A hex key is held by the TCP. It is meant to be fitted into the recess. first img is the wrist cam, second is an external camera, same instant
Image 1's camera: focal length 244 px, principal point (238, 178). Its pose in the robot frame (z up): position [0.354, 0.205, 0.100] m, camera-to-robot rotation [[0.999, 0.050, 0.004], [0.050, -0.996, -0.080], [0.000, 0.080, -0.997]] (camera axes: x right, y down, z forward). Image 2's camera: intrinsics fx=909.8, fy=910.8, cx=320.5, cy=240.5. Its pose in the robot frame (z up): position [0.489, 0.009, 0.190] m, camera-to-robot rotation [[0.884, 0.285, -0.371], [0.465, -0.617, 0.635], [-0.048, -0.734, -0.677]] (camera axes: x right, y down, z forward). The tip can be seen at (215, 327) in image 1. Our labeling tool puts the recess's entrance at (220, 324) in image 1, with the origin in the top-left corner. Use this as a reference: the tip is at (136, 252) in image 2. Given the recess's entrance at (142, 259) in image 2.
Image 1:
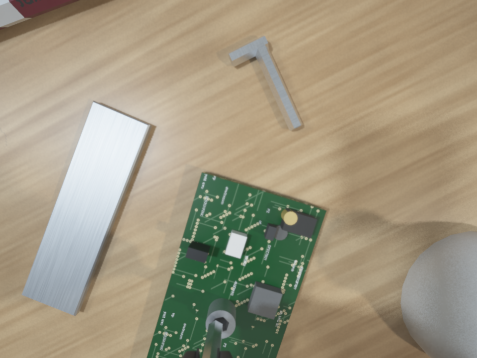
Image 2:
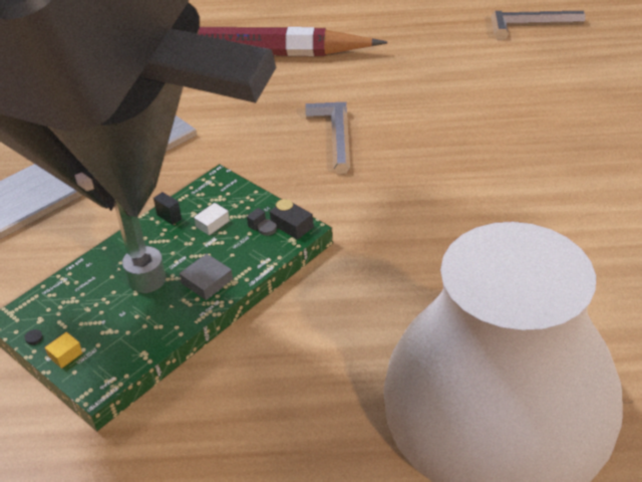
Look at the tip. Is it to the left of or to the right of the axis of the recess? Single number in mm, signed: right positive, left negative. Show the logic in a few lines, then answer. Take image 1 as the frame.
Tip at (215, 327), recess at (220, 324)
Gap along the axis ≈ 1.9 mm
Pushed straight in, it lands at (216, 323)
Its miss has a component of 4.4 px left
Scale that way ≈ 2.75 px/mm
Offset = 4.4 / 2.75 = 1.6 mm
=> -1.6
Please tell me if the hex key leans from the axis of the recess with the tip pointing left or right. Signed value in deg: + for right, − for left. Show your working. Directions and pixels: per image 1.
Tip at (215, 327)
10 mm back along its center line: (212, 348)
If it were straight, that would be at (212, 349)
The difference has a component of 0.2 px left
At about 3.17 px/mm, that's 0.2 / 3.17 = 0.1 mm
Its tail end leans asin(0.1 / 10) = 1° that way, so its tip points right
=> 1
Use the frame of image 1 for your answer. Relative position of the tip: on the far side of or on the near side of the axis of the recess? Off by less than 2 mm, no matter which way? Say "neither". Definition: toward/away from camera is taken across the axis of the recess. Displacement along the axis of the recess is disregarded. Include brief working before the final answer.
Image 1: tip at (215, 327), recess at (220, 324)
Image 2: tip at (136, 252), recess at (142, 259)
Let g be the gap along the axis, d the offset away from image 1's camera, and s the offset to the right in image 1
s ≈ -1.6 mm
In image 1 it looks 0.9 mm out along the axis: 0.58 g + 0.81 d + 0.01 s = 0.9
In image 2 it looks 2.3 mm out along the axis: 0.74 g - 0.43 d - 0.51 s = 2.3
Solving: g = 1.9 mm, d = -0.2 mm
=> neither
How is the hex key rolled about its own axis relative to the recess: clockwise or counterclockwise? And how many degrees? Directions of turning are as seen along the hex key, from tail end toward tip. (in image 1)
17° counterclockwise
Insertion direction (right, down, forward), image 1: [0.00, -0.08, 1.00]
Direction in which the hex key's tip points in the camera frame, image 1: [0.01, -0.07, 1.00]
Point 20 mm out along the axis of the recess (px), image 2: (128, 205)
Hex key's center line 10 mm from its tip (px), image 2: (130, 225)
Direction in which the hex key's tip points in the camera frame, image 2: [0.05, 0.74, 0.67]
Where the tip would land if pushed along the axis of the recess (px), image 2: (138, 257)
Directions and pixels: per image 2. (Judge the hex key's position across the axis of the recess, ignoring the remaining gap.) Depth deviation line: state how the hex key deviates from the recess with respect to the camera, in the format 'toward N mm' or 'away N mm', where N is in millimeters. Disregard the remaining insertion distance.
away 1.3 mm
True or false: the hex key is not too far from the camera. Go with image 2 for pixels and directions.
False
